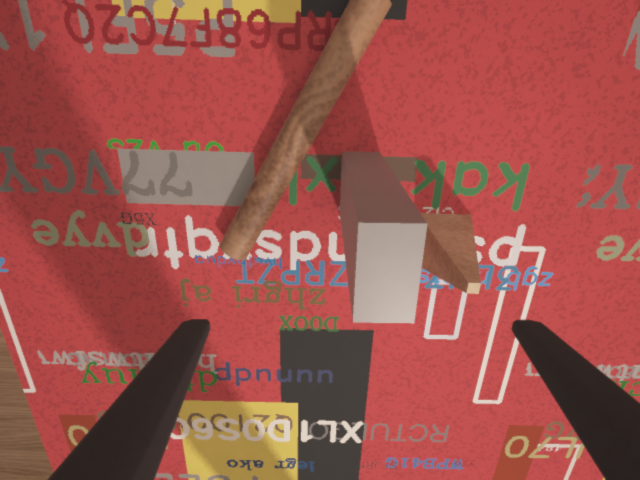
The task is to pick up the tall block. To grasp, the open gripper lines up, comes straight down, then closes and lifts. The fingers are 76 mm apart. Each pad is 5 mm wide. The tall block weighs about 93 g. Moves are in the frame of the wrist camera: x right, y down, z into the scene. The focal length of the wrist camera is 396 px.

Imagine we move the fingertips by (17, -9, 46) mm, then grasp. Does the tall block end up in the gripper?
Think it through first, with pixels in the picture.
Open fingertips: (290, 272) and (497, 273)
Their height above the table: 108 mm
Way in: clear.
The fingers overlap it by 7 mm from their tips.
Width at the pads: 22 mm
Once gripped, the pads press on it head-on.
Weight: about 93 g
Center of mass: (369, 217), 3 mm horizontally from the middle of where it's gripped
The pads can hold that.
Answer: Yes
